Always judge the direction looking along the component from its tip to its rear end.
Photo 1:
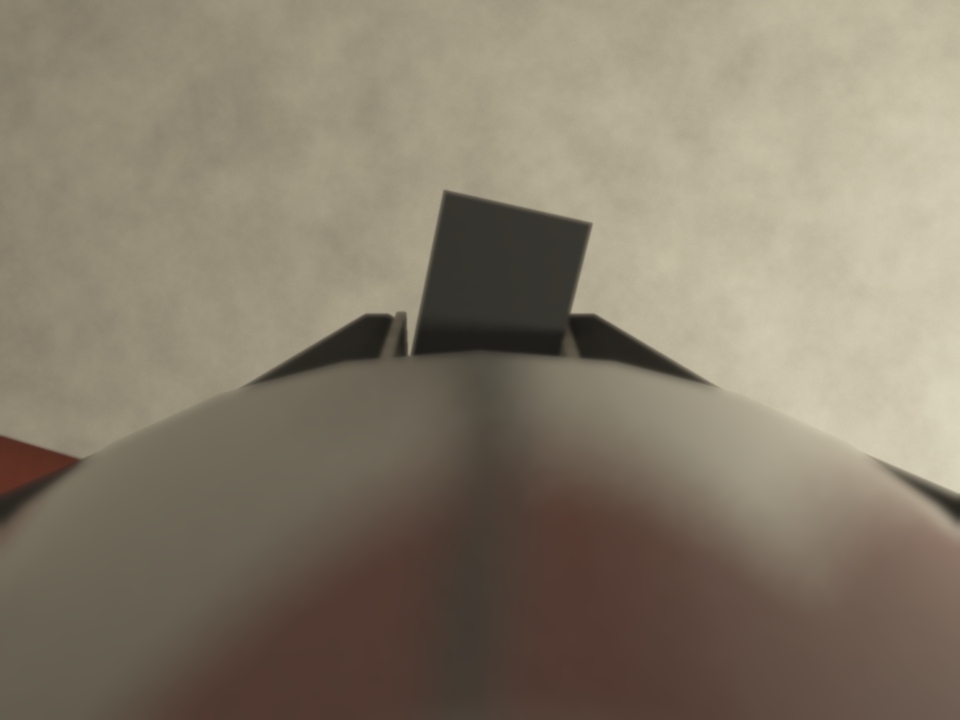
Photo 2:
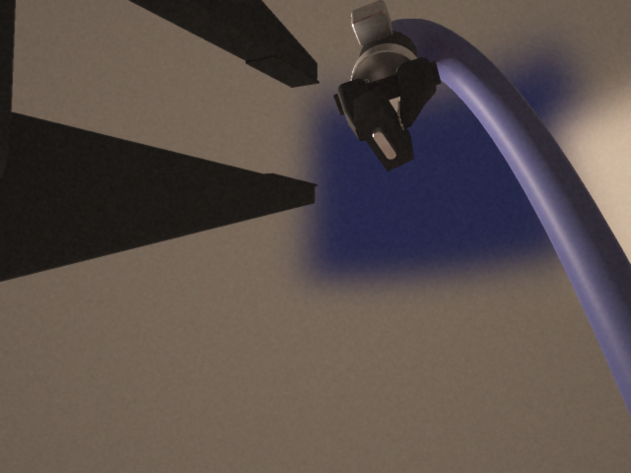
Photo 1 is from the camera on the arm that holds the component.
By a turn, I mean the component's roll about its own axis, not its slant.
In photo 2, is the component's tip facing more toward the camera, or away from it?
toward
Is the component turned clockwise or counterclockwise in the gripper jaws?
counterclockwise
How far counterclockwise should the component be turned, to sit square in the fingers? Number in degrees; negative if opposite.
-12
